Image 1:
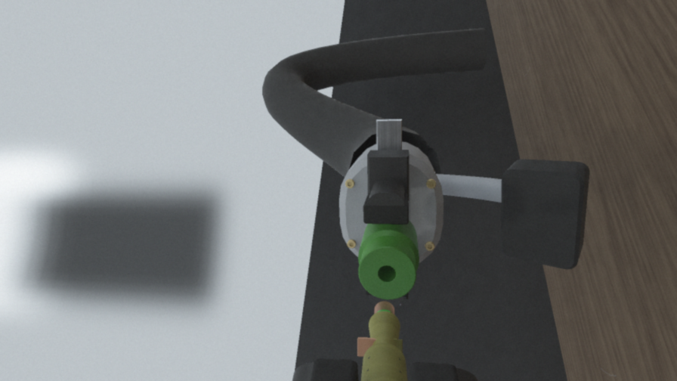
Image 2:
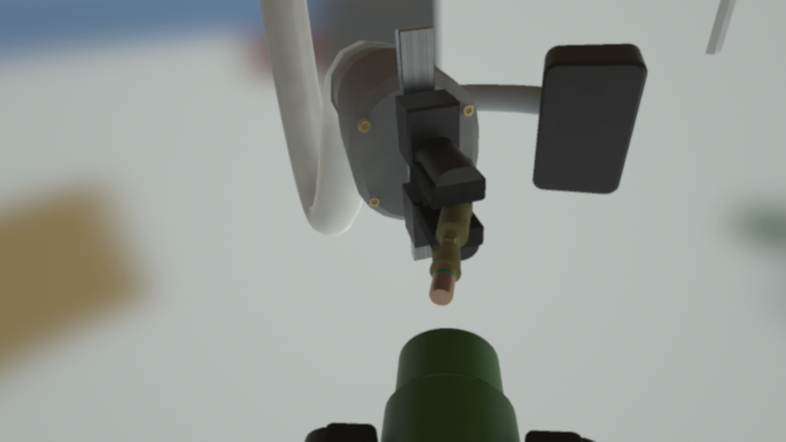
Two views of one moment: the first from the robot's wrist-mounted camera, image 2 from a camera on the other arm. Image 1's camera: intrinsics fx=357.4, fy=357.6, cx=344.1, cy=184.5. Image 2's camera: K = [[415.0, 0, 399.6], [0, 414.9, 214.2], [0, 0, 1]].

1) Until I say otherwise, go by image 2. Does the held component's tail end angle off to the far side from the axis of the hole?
No

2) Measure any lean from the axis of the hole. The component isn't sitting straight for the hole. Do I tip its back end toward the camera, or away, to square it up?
Away

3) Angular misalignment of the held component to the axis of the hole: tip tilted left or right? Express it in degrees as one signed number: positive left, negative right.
7

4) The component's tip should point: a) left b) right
b

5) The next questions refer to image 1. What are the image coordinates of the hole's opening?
(387, 273)

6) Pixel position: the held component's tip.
(384, 309)

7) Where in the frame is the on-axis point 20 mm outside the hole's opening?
(384, 305)

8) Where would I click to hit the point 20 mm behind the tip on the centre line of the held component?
(384, 347)

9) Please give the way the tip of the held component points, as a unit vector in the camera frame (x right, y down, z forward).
[0.11, -0.10, 0.99]

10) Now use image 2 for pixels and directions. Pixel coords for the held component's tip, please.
(440, 297)

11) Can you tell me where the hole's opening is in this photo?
(448, 362)

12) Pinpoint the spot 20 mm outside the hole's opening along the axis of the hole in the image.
(447, 297)

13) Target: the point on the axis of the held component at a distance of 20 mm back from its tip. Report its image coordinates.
(449, 248)

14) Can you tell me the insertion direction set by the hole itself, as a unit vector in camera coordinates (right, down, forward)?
[-0.09, 0.50, -0.86]

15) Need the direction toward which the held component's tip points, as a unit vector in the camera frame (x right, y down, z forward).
[-0.21, 0.53, -0.82]

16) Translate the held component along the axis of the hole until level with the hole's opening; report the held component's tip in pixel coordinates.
(440, 362)

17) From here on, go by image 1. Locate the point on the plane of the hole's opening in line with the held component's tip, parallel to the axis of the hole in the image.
(387, 278)

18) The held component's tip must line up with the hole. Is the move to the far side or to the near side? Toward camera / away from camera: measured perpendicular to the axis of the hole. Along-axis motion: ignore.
Near side

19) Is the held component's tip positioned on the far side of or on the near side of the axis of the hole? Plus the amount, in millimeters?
Far side, 1.6 mm

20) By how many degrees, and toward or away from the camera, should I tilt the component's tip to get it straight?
7 degrees, toward the camera.

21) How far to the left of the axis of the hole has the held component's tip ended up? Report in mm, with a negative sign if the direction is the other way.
-0.2
